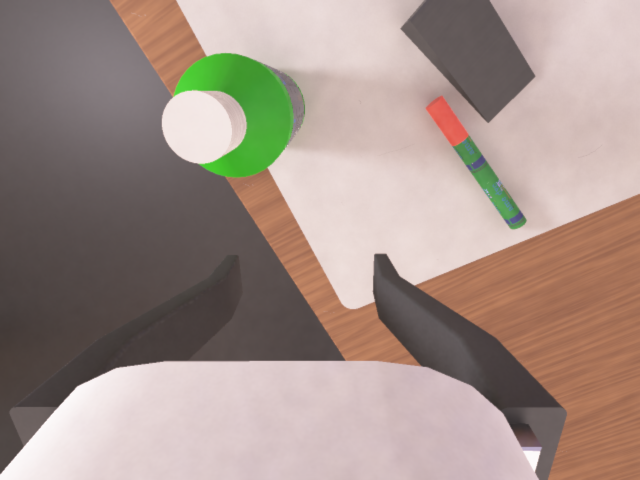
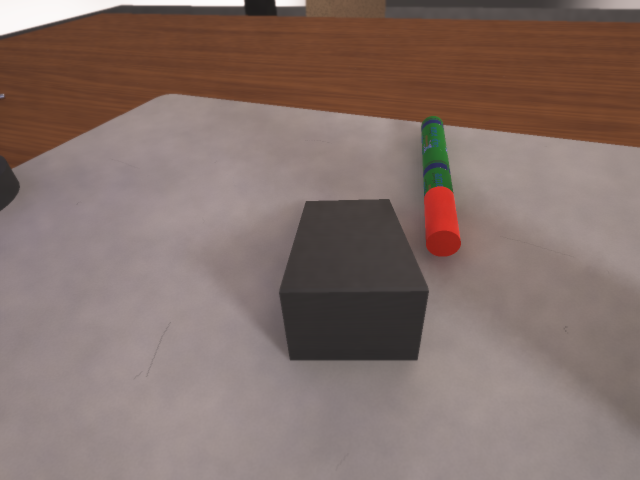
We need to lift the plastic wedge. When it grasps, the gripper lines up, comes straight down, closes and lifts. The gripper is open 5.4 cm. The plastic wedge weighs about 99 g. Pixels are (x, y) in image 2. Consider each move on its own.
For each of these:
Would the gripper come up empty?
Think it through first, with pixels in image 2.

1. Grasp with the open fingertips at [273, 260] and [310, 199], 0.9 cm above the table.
Way in: clear.
The fingers overlap it by 1.1 cm from their tips.
They meet a corner or a slope.
That's too steep for friction to hold.
Answer: Yes

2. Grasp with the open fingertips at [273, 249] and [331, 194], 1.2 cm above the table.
Way in: clear.
The fingers overlap it by 0.8 cm from their tips.
They meet a corner or a slope.
That's too steep for friction to hold.
Answer: Yes
